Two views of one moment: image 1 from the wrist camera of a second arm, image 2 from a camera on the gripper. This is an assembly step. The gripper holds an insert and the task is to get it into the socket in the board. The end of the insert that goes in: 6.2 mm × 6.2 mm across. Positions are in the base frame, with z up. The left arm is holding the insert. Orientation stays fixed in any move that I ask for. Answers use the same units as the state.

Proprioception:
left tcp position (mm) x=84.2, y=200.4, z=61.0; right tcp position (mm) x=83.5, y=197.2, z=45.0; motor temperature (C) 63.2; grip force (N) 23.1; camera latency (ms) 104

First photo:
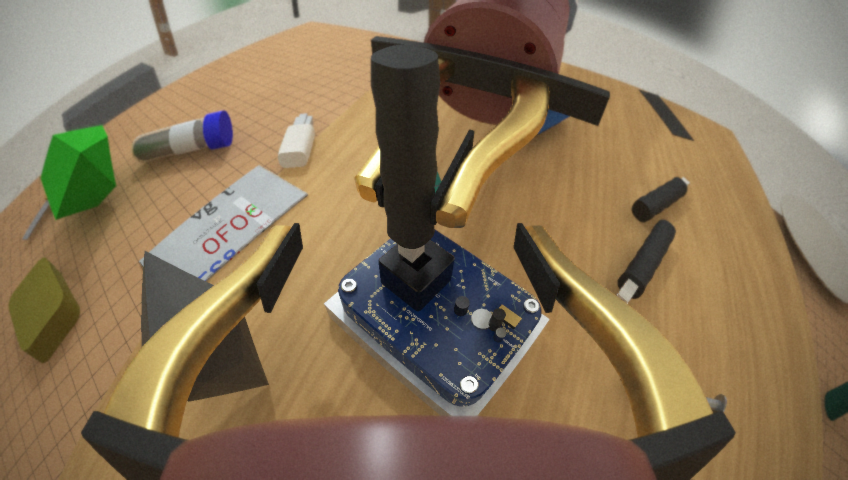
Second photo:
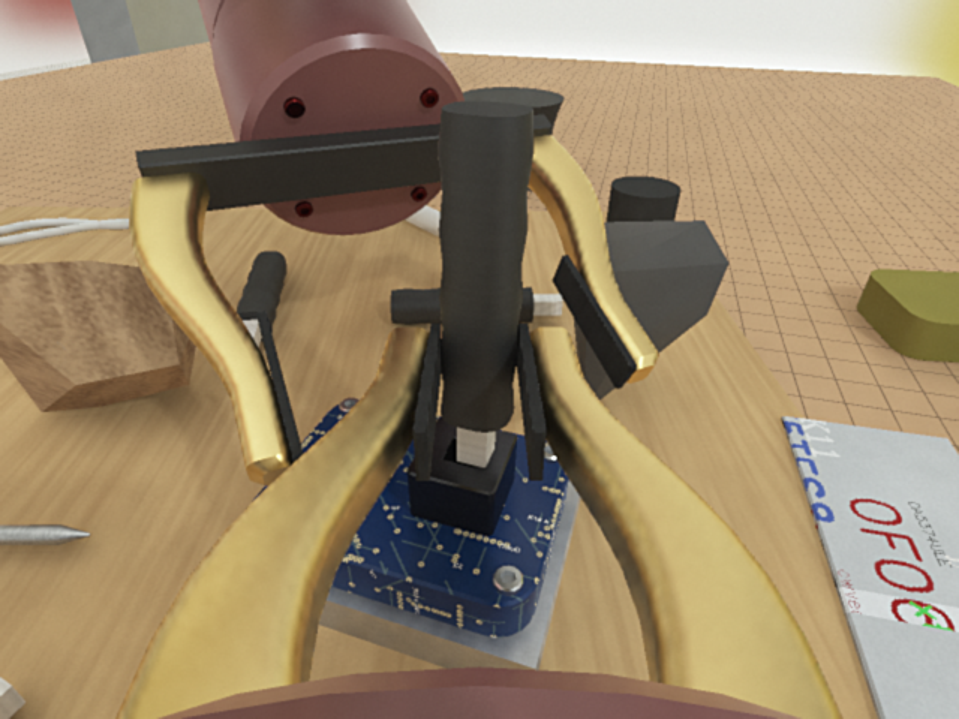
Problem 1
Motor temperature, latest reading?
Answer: 63.2 C
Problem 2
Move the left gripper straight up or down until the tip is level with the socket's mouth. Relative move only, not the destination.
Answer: x=0.0, y=0.0, z=-0.3
